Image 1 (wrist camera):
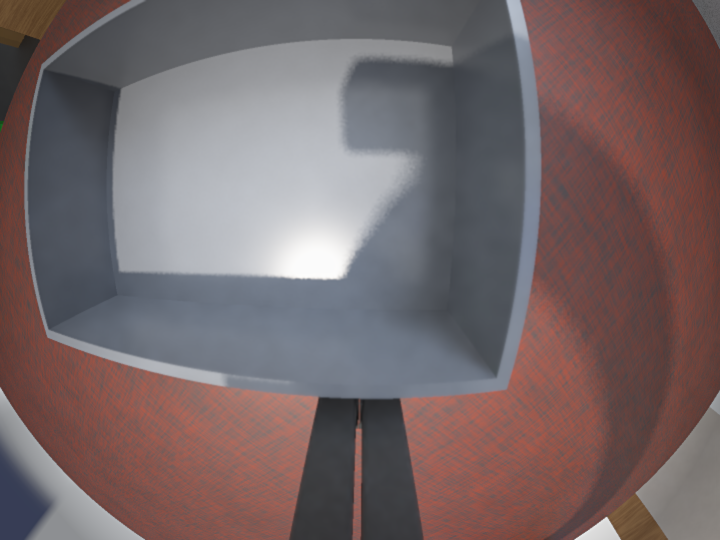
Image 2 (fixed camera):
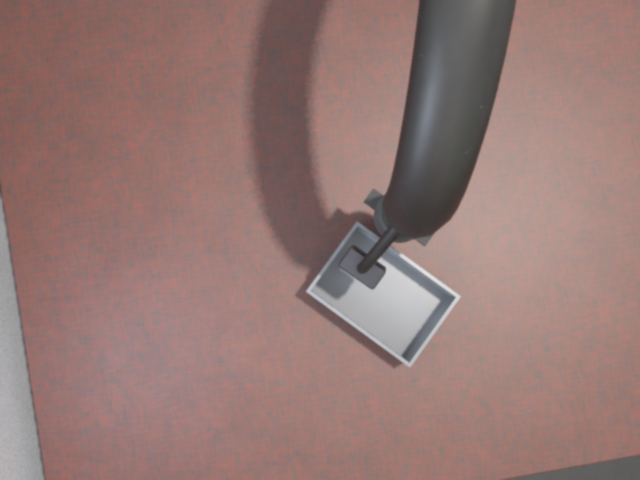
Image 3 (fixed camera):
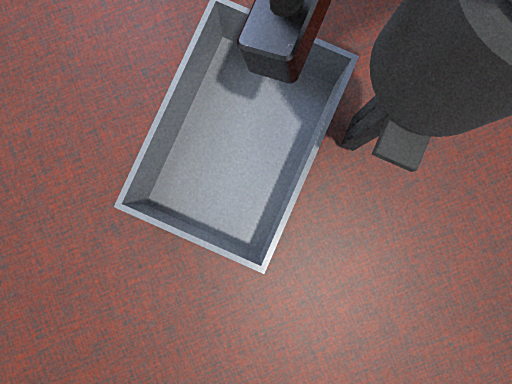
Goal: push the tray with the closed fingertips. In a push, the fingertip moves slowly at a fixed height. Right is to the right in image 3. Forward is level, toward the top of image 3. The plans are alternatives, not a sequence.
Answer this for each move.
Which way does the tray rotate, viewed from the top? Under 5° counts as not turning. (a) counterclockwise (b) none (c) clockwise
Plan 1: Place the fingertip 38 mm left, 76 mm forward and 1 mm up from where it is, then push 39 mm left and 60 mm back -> b
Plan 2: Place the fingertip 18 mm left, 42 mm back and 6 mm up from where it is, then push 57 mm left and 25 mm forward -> b
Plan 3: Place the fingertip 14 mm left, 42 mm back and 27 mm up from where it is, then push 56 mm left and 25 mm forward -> b
